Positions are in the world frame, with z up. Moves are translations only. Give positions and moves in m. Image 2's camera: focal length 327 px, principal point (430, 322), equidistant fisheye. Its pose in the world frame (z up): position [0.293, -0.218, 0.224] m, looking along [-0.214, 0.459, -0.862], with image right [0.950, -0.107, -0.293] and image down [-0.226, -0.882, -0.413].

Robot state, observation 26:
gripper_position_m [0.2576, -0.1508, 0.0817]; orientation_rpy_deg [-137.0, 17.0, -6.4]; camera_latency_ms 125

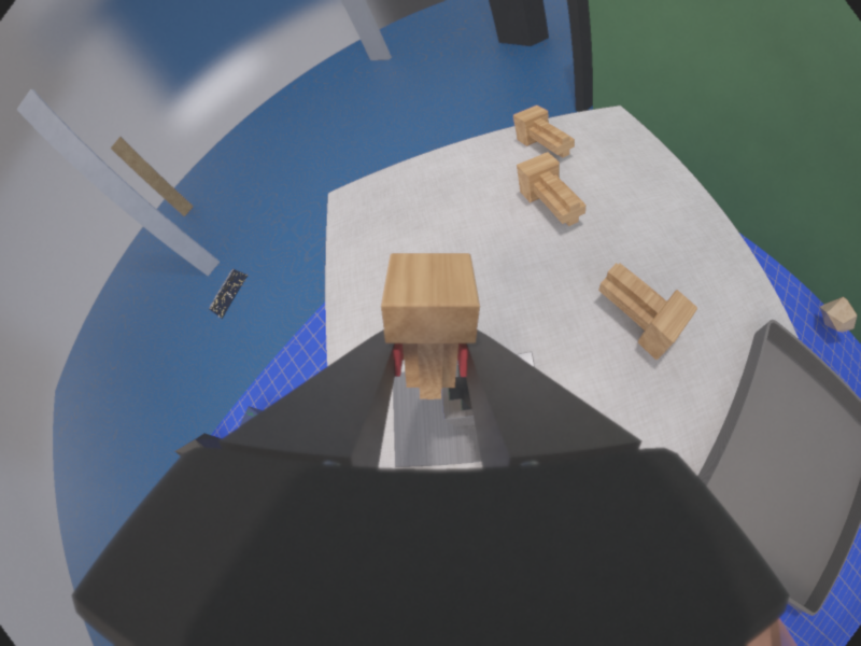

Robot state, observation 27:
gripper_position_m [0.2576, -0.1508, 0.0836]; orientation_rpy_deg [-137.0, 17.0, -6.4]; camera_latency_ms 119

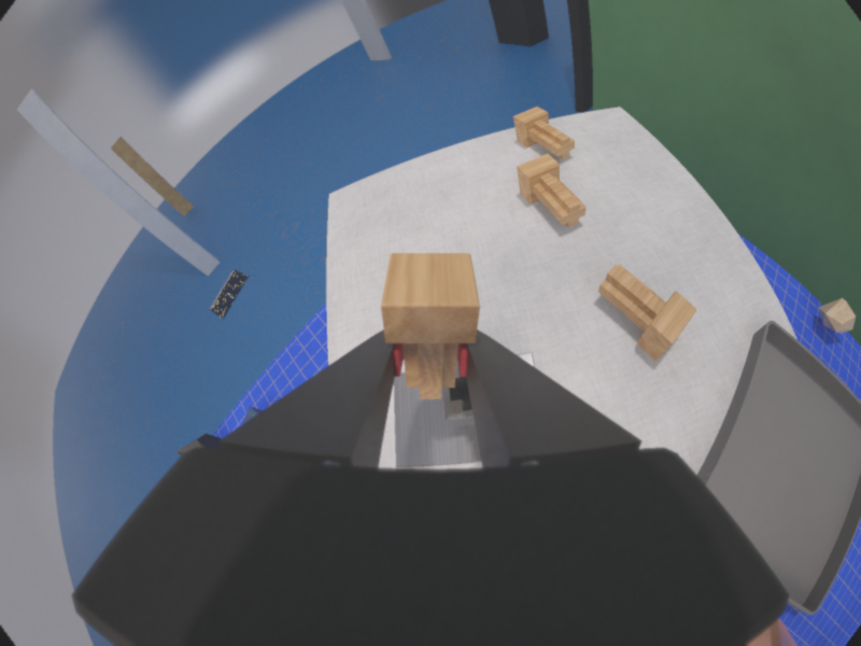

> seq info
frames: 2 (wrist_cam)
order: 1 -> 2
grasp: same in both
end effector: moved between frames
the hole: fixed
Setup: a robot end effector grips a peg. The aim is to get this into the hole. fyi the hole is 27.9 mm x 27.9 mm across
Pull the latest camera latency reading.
119 ms
